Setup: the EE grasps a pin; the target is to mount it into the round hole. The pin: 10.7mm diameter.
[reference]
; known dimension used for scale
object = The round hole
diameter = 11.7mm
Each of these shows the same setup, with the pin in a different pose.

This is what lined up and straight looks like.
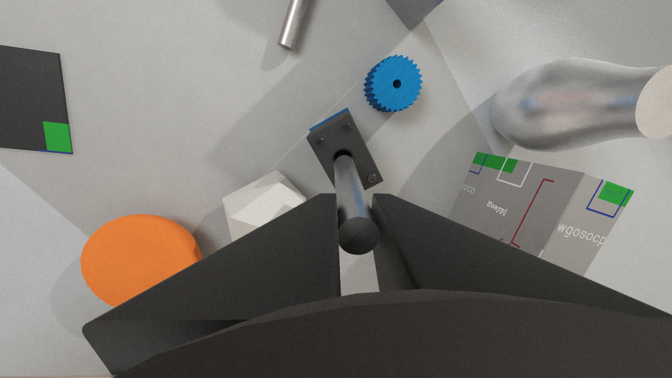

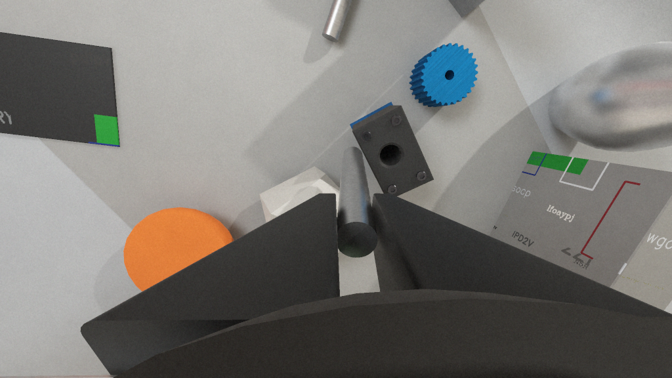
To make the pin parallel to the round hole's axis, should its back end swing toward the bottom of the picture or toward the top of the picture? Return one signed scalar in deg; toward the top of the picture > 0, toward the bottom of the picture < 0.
5
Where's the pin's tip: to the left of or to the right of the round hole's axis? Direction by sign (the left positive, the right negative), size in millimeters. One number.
21
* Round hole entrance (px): (390, 155)
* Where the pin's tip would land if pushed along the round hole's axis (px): (352, 154)

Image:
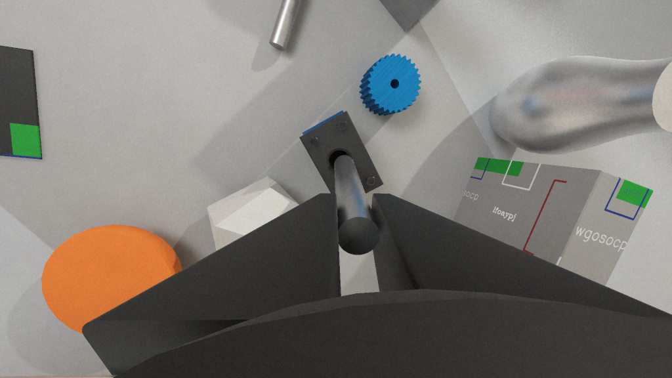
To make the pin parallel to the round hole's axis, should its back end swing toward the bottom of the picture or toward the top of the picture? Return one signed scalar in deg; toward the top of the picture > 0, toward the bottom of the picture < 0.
4
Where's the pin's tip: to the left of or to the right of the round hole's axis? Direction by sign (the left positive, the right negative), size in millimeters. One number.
-2
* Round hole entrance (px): (339, 161)
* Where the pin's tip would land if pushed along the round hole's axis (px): (344, 164)

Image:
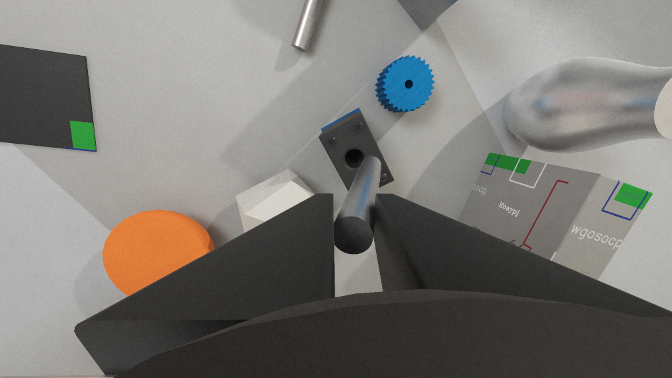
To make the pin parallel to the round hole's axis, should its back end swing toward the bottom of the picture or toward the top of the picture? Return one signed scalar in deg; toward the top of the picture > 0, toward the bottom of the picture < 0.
0
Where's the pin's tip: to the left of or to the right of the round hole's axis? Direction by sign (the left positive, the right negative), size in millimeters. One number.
-8
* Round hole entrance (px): (354, 159)
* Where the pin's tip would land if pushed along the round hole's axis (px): (368, 159)

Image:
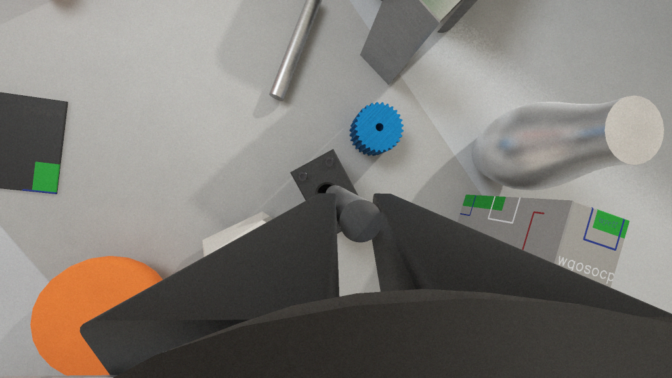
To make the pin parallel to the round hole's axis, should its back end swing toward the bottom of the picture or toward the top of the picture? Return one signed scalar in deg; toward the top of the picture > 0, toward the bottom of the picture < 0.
0
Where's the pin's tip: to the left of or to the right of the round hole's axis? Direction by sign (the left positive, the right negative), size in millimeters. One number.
-4
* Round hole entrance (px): (327, 194)
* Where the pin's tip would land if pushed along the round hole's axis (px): (335, 193)

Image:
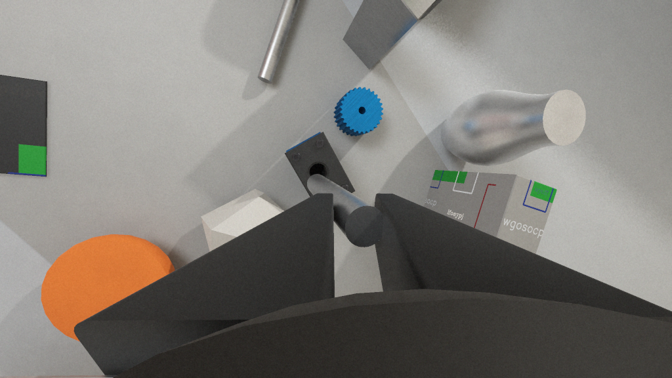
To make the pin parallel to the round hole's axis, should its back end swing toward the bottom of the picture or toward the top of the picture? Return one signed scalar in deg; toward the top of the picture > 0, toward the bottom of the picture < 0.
0
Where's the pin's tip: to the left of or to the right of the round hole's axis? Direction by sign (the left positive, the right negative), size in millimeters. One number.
2
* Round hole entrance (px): (318, 172)
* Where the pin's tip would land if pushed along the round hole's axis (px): (314, 177)

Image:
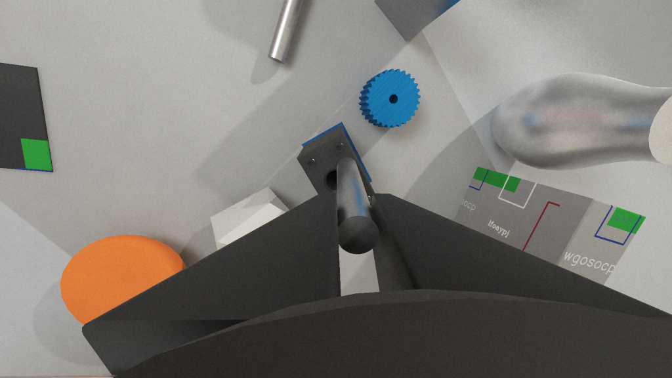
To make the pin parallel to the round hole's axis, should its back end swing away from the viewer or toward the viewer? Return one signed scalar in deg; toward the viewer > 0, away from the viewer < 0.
-1
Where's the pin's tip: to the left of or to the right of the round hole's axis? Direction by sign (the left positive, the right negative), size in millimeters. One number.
-7
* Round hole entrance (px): (336, 181)
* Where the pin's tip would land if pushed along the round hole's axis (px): (346, 166)

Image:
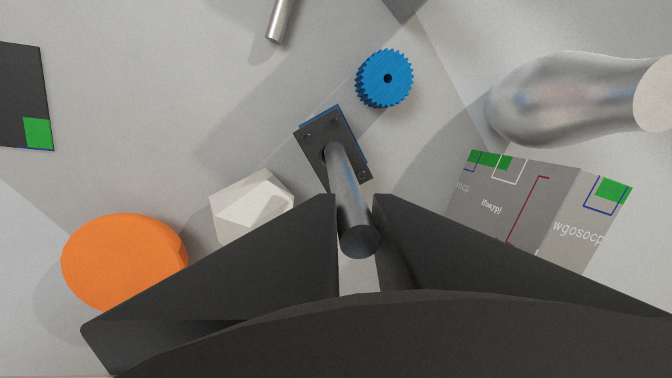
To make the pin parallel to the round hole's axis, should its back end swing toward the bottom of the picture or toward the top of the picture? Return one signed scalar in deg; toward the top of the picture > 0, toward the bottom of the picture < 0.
7
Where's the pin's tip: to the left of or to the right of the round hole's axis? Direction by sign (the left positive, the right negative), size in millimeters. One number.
-2
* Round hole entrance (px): (331, 156)
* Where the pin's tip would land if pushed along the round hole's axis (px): (334, 148)
